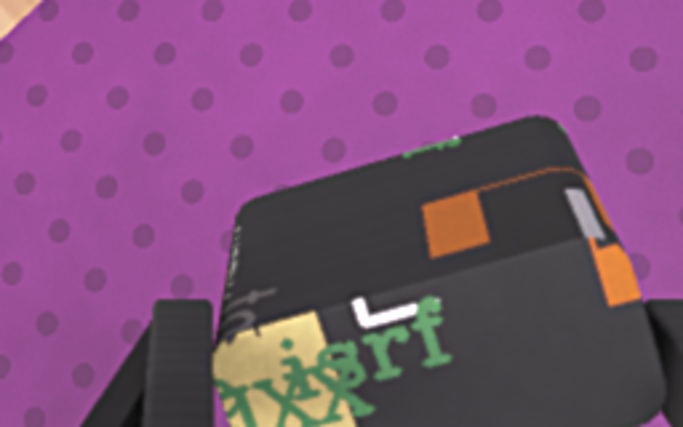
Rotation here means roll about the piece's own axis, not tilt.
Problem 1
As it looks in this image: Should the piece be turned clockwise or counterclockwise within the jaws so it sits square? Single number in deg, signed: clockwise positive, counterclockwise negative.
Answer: 19
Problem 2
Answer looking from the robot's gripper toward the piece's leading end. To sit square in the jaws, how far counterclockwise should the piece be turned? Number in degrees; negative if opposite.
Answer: -19
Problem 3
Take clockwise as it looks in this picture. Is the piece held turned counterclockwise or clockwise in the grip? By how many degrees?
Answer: 19° counterclockwise
